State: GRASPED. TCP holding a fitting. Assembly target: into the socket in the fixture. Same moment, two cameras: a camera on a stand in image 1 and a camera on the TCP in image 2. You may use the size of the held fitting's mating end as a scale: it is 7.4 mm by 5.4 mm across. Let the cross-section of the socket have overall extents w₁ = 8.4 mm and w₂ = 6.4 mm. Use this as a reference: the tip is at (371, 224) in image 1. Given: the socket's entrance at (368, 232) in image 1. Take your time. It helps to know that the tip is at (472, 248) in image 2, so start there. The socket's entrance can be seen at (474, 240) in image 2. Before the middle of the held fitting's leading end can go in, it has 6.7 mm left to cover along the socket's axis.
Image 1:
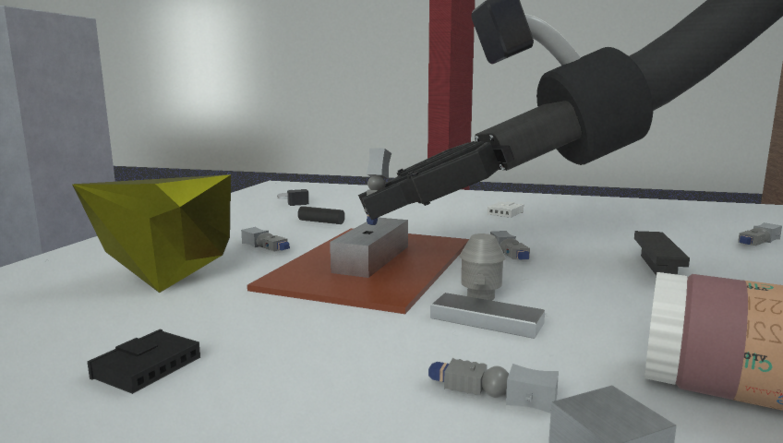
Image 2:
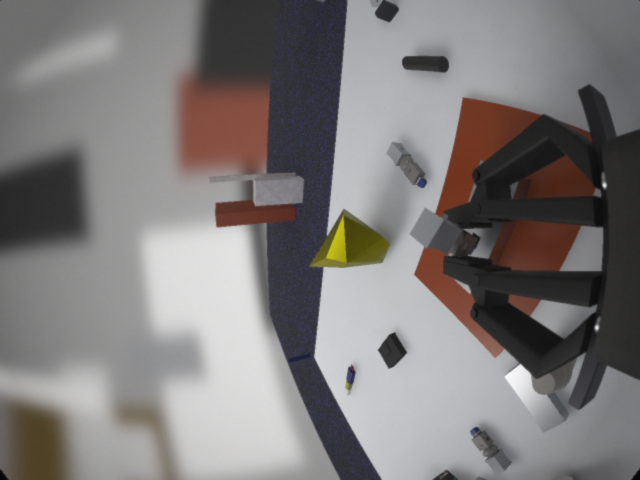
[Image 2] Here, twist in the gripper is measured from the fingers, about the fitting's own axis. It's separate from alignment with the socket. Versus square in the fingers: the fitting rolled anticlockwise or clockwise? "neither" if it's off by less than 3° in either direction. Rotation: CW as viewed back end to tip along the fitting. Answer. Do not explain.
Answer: clockwise

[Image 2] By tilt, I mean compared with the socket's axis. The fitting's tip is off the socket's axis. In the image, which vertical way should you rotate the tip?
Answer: Up

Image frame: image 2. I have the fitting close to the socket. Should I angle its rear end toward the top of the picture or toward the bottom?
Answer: Bottom

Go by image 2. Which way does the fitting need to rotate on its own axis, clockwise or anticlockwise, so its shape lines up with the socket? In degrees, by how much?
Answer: anticlockwise, 0.6°

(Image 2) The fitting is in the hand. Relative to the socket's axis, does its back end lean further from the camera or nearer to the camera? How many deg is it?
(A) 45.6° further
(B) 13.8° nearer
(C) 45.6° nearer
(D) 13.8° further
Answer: B

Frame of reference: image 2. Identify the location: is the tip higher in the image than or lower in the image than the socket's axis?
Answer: lower
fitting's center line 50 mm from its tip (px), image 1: (379, 157)
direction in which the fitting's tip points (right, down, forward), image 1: [-0.12, 0.99, -0.09]
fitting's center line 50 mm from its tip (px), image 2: (431, 229)
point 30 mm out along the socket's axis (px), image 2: (446, 247)
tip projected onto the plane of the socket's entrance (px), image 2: (477, 246)
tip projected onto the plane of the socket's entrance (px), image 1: (371, 233)

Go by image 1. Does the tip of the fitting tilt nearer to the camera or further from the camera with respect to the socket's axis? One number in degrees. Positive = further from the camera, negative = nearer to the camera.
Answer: -18.8

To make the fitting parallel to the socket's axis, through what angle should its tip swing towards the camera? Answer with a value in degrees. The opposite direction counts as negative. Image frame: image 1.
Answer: -18.8

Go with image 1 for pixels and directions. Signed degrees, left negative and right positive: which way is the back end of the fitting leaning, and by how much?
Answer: +7.7°

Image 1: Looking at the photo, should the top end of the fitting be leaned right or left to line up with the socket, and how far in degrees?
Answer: Left, 7.7°
